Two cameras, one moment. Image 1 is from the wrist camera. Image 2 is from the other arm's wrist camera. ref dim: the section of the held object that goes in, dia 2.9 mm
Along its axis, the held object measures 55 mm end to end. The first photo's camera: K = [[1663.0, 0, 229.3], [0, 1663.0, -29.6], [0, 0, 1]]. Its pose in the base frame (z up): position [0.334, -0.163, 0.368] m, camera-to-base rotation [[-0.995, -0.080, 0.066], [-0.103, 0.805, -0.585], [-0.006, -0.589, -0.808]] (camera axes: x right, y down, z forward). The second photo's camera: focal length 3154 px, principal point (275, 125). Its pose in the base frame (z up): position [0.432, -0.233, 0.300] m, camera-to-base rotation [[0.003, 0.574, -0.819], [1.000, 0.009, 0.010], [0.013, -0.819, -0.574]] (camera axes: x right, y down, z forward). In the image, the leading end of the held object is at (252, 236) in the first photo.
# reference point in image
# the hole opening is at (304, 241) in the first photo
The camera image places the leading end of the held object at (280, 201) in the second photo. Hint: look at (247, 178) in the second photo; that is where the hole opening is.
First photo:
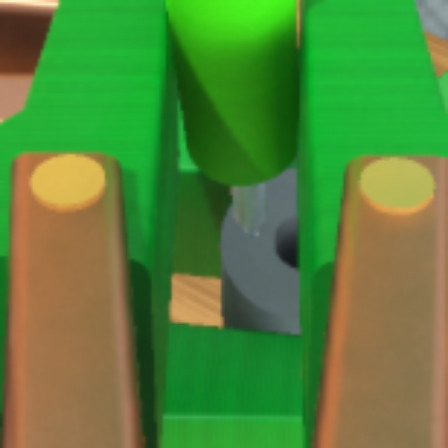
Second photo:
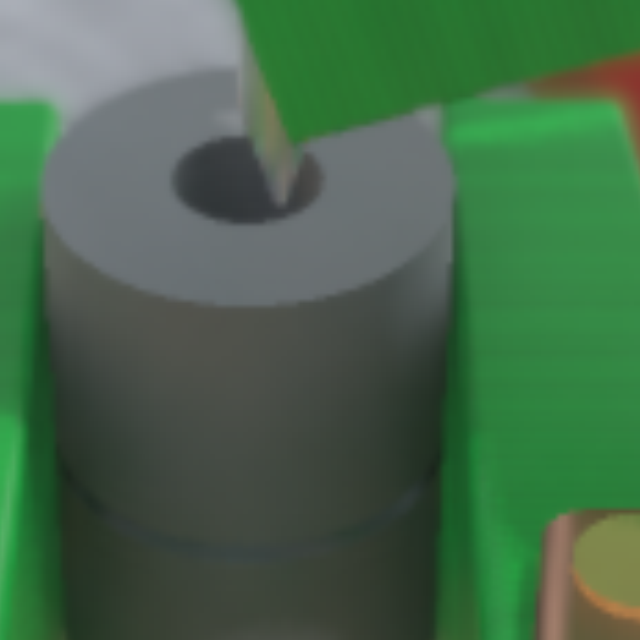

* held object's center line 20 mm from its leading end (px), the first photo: (241, 117)
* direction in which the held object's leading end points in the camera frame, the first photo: [0.05, 0.61, 0.79]
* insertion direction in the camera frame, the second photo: [0.00, 0.82, 0.57]
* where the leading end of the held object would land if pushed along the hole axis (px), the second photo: (280, 254)
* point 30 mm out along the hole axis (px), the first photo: (316, 60)
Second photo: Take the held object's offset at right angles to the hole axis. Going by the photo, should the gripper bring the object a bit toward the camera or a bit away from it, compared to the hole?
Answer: A bit away from the camera, 5 mm.
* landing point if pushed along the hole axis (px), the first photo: (252, 248)
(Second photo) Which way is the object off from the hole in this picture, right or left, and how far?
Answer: Right, 1 mm
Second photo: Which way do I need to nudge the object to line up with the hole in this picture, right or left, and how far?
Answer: Left, 1 mm
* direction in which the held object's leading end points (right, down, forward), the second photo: [0.01, 0.79, 0.61]
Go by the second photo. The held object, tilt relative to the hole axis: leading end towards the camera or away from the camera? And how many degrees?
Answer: away, 2.8 deg
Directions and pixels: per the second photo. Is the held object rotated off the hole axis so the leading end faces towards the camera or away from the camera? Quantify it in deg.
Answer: away, 2.8 deg
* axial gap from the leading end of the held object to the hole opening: 2 mm
